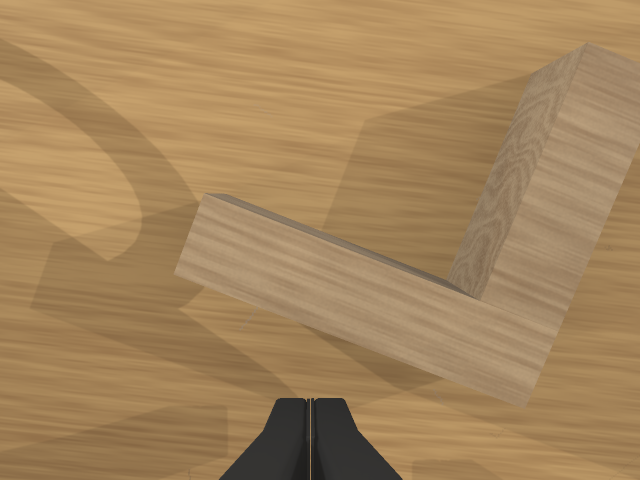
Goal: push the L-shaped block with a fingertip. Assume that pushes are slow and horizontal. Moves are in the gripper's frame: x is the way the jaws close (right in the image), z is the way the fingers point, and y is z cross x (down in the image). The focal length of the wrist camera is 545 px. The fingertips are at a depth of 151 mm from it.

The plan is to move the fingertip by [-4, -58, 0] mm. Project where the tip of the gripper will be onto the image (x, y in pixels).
[296, 218]

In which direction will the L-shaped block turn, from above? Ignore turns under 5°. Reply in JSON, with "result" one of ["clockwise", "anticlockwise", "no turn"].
{"result": "clockwise"}

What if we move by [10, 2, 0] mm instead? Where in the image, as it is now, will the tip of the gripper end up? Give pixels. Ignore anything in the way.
[346, 434]

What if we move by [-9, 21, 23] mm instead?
[283, 461]
